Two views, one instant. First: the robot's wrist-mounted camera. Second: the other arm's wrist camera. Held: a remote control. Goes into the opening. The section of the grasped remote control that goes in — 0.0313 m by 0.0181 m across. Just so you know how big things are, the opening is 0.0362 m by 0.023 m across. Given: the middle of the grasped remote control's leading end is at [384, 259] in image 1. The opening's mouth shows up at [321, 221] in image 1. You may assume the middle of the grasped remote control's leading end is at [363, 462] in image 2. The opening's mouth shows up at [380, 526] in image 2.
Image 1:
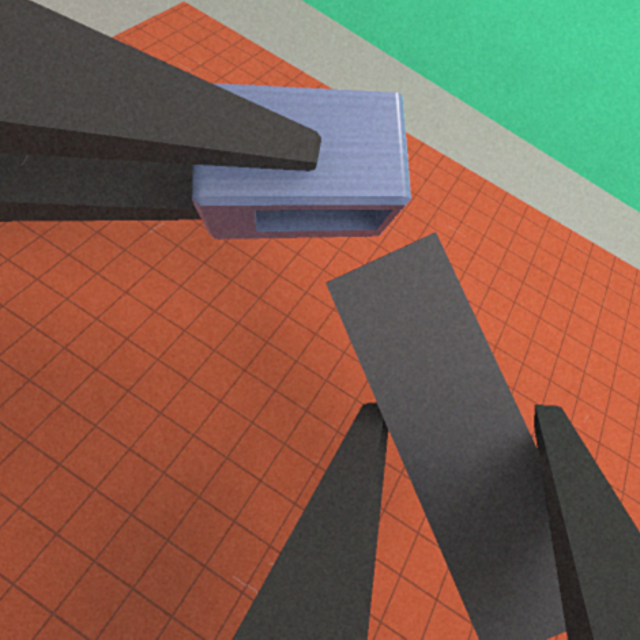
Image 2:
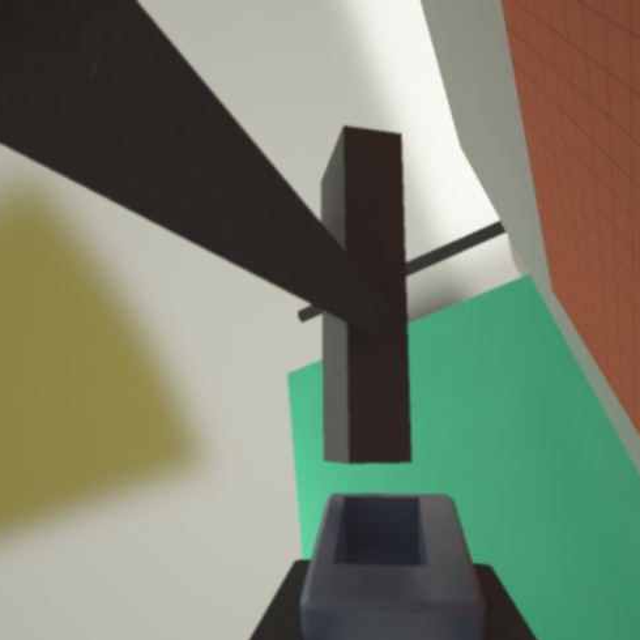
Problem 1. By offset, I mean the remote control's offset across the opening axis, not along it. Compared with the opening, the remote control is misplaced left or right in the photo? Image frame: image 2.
Left
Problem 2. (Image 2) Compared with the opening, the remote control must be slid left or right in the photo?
Right
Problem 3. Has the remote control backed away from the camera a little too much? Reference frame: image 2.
Yes
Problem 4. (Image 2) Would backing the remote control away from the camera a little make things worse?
Yes
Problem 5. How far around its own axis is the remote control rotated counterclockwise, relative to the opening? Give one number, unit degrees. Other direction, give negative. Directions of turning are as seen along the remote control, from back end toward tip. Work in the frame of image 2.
20
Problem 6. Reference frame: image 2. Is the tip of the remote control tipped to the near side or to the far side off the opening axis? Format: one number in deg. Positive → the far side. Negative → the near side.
-21
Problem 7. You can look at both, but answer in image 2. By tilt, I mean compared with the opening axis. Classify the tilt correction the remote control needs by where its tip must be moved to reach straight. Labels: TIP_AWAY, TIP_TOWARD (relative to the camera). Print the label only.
TIP_AWAY
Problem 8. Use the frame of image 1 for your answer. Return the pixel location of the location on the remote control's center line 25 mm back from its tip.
[422, 343]
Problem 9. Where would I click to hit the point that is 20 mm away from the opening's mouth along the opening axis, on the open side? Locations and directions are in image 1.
[324, 291]
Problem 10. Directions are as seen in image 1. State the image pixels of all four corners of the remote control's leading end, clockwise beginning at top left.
[325, 282], [435, 231], [436, 238], [339, 283]
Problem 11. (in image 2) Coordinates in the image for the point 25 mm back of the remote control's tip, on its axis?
[362, 380]
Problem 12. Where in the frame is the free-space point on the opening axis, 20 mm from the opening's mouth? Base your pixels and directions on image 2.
[379, 458]
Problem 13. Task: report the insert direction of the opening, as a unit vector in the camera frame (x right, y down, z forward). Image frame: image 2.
[0.05, 0.97, 0.24]
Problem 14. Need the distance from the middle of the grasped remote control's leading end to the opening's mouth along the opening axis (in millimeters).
12.3 mm
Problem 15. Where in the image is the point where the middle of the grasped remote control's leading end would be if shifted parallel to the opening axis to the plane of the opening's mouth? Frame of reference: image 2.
[365, 499]
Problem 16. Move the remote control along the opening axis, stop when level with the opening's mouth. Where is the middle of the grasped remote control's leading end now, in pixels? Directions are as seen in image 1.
[381, 215]
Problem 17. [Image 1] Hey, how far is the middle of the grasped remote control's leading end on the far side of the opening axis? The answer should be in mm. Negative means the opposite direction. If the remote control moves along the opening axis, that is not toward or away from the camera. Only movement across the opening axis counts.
-2.3
